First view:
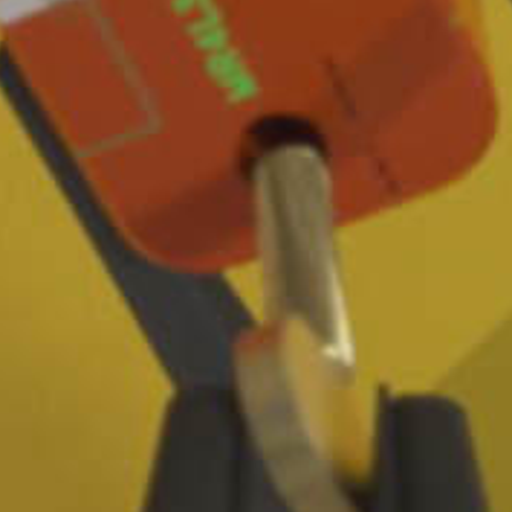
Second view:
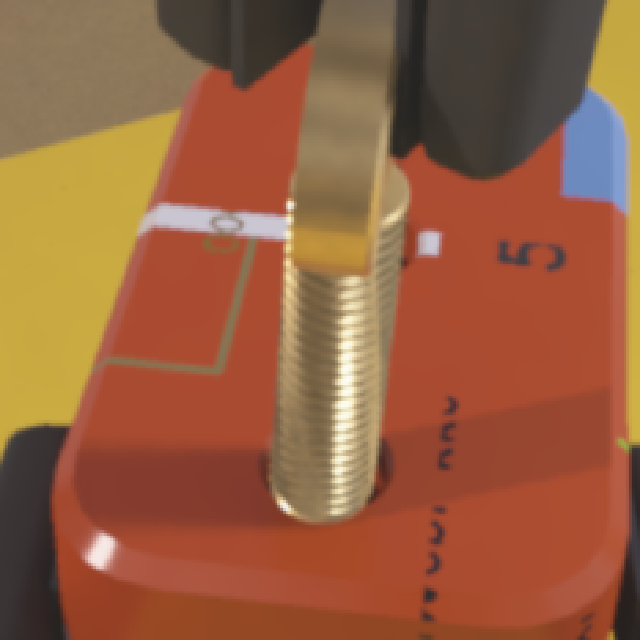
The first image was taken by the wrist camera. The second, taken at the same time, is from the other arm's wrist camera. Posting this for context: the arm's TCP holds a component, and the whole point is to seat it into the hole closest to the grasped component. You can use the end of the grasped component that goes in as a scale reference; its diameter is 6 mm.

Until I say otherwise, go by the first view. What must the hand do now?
Tilt the component's tail end 4.9° to the left and 3.4° toward the viewer, pivoting on its leading end. Move the component 0.8 mm to the left and 1.8 mm toward the viewer. Then guide it straight in.
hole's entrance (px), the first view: [280, 153]
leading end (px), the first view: [290, 175]
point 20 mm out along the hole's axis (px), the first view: [274, 305]
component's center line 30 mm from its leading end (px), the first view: [320, 445]
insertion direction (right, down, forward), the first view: [0.01, -0.47, 0.88]
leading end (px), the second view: [321, 483]
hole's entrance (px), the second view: [326, 462]
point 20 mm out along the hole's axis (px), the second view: [336, 195]
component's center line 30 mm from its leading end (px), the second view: [359, 88]
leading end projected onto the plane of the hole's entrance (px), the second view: [321, 488]
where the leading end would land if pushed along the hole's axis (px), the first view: [290, 172]
